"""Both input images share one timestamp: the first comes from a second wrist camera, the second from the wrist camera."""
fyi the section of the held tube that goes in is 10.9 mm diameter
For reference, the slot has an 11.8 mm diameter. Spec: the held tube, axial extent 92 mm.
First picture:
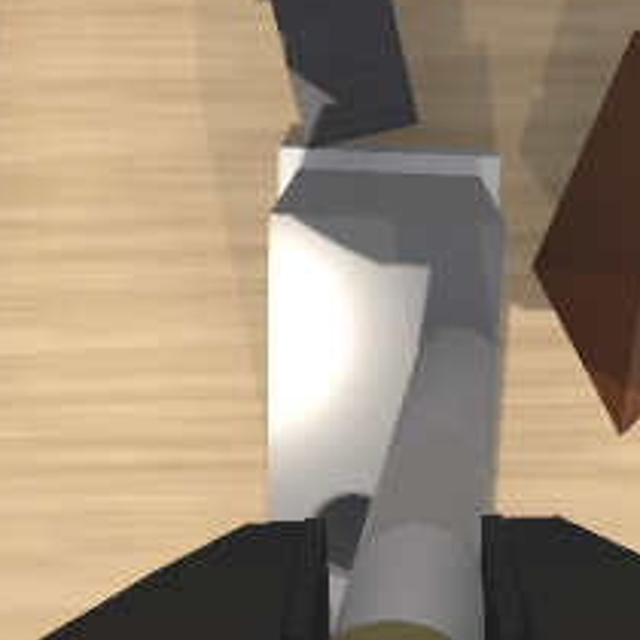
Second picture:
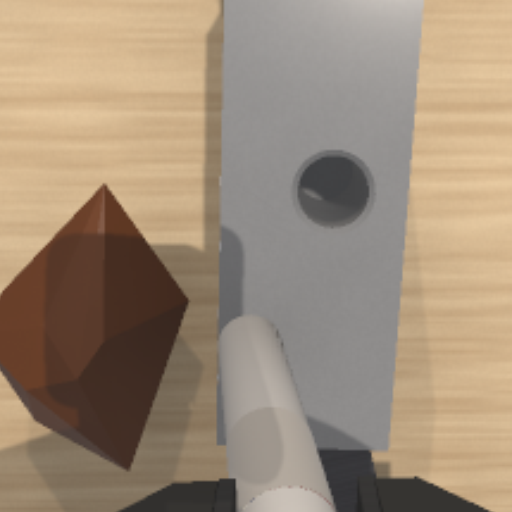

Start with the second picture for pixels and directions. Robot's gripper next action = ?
Tilt the held tube's back end 5° left, pivoting on its tip. Move the held tube 14.1 mm right and 25.4 mm up in the image. Then push it straight in.
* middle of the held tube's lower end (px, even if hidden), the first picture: [456, 363]
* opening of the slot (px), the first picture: [354, 535]
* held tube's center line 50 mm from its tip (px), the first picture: [432, 501]
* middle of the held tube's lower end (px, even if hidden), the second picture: [249, 344]
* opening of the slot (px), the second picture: [333, 192]
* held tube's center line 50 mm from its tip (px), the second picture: [273, 463]
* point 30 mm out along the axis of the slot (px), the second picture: [344, 218]
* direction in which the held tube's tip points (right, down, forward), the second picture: [-0.11, -0.32, 0.94]
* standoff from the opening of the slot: 0.6 mm
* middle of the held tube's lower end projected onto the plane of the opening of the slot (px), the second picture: [249, 343]
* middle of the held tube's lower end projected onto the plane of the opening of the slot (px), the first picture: [456, 362]

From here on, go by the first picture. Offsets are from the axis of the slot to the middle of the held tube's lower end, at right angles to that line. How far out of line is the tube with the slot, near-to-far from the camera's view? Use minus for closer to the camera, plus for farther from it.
-25.1 mm
